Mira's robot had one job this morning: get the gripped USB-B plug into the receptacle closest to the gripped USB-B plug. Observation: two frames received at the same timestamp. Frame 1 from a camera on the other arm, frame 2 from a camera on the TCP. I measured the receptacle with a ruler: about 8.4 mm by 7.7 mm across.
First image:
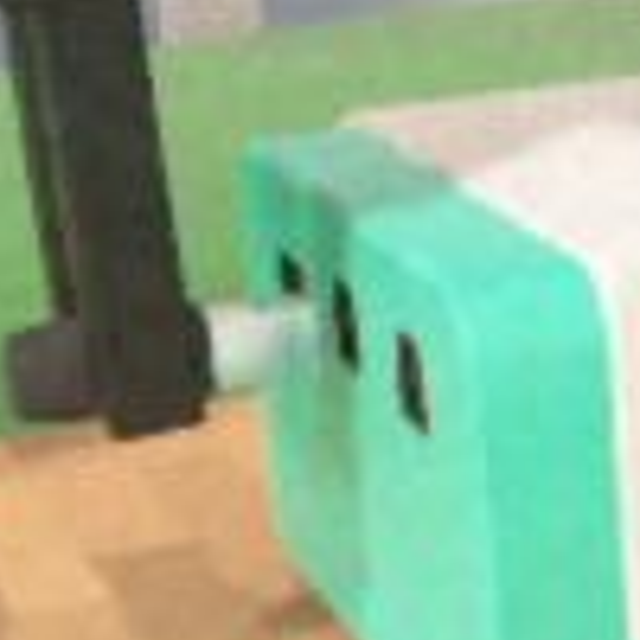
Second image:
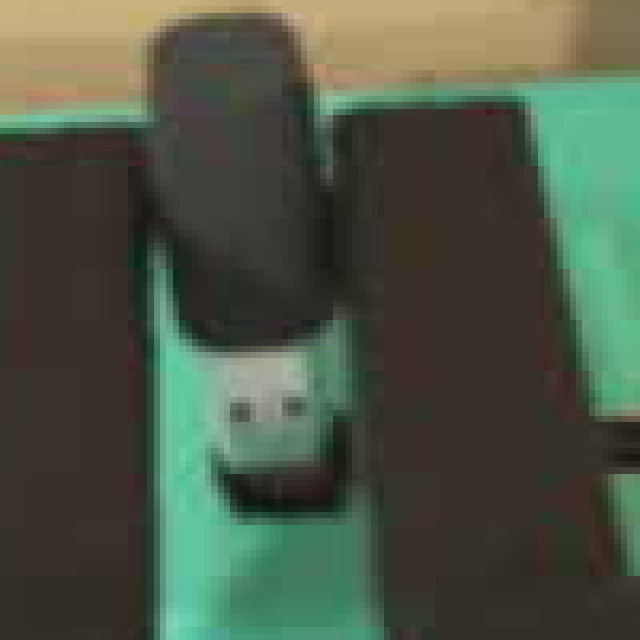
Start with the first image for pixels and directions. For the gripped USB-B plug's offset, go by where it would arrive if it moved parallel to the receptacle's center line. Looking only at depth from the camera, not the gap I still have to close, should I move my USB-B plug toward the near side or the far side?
Toward the far side.
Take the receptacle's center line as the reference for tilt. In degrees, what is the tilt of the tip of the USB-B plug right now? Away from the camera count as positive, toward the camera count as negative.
+3°
